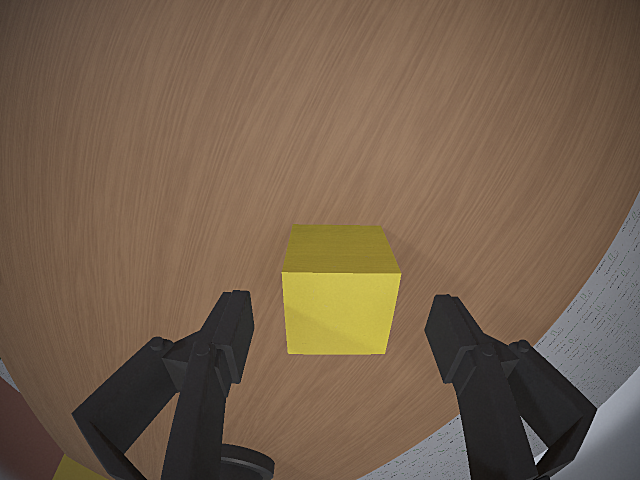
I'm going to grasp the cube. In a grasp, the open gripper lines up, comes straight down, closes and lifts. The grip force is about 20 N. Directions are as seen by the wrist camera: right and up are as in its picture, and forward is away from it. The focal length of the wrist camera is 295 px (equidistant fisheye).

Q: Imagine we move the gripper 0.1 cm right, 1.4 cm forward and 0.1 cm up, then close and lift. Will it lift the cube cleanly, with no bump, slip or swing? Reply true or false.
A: true

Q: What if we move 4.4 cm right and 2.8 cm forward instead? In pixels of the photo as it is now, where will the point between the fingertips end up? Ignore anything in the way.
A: [427, 296]

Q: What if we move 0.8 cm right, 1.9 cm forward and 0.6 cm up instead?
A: [358, 289]

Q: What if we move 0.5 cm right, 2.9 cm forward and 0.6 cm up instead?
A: [348, 285]

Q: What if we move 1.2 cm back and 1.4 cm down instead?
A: [344, 360]
